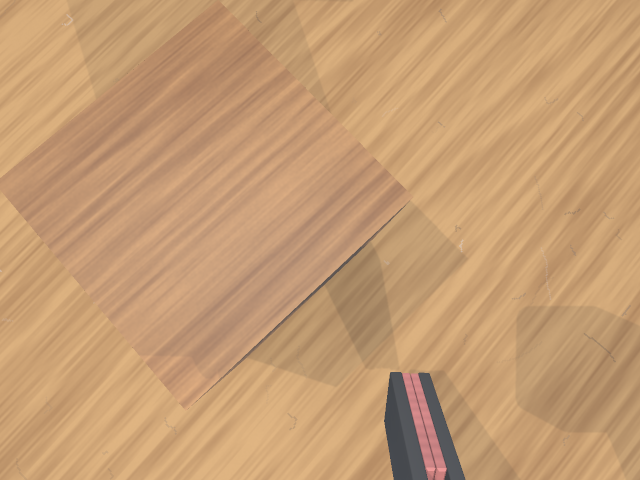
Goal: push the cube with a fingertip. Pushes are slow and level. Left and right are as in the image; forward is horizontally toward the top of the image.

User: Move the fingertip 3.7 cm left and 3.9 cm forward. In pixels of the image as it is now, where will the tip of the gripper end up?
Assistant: (293, 277)

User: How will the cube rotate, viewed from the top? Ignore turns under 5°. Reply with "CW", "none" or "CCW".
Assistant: none
